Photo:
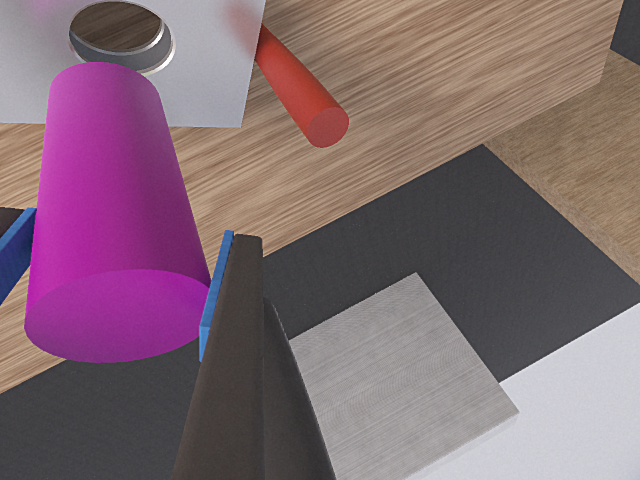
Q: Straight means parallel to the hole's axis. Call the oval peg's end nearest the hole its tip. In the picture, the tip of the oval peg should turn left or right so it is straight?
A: left
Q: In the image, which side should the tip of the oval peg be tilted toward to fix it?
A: Left
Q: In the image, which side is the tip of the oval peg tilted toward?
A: Right
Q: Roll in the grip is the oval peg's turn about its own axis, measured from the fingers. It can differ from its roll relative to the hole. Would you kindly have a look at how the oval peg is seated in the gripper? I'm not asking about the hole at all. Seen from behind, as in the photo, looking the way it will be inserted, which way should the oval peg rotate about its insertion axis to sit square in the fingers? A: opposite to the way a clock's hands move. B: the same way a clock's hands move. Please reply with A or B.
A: A
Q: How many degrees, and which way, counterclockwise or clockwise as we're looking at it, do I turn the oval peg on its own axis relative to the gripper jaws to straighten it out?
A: 7.1 degrees counterclockwise
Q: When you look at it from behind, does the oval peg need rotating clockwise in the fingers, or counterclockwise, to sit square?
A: counterclockwise
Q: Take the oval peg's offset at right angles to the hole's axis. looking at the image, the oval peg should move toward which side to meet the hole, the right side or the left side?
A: the right side
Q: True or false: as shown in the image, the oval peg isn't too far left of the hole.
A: False
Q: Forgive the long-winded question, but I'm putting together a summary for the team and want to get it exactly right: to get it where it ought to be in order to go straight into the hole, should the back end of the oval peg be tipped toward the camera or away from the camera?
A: Away
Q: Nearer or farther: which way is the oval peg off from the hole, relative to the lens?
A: Farther
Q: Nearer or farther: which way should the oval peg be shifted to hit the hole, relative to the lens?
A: Nearer
